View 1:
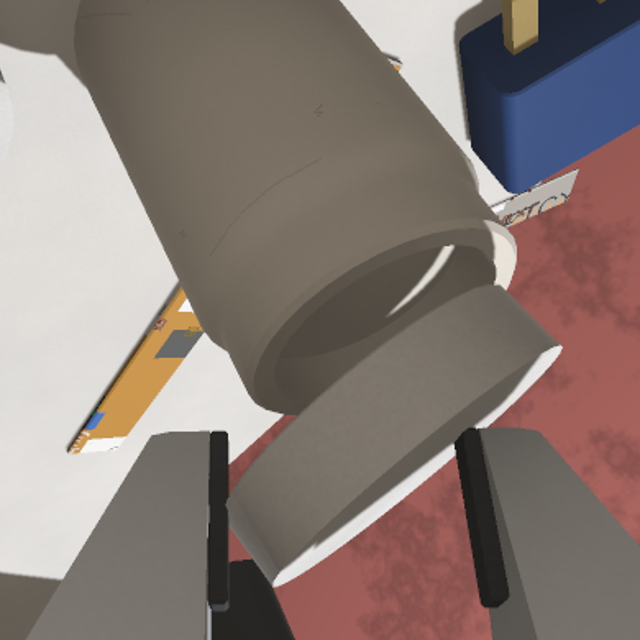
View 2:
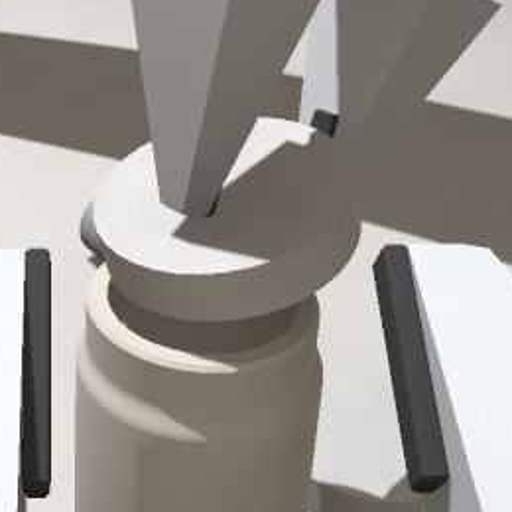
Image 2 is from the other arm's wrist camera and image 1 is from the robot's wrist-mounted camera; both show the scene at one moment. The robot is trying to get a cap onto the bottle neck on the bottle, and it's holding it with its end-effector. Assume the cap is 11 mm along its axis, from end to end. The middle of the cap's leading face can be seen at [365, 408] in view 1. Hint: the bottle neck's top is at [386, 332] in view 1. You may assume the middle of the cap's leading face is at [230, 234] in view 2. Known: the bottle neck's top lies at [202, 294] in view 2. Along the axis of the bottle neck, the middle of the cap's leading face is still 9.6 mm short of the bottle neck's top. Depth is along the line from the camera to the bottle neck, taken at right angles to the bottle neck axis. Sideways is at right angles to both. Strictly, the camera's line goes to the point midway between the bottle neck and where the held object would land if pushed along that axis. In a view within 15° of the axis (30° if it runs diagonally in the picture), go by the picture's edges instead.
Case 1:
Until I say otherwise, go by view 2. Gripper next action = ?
Swing the cap's rear end 13° right and 7° to the far side, pivoting on its leading end. Move the cap 5 mm left and 7 mm to the near side. Then push it straight on.
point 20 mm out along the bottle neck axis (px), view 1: [458, 446]
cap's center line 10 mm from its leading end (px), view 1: [413, 464]
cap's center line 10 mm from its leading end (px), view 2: [221, 192]
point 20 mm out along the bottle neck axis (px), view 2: [208, 203]
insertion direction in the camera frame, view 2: [-0.01, 0.91, 0.42]
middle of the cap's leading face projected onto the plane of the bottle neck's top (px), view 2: [227, 276]
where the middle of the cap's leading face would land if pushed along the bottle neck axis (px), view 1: [334, 354]
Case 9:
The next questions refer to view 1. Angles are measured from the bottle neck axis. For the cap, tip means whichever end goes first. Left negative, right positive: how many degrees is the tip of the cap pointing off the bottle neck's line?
-10°
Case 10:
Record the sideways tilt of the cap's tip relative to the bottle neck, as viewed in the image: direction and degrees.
Left, 10°
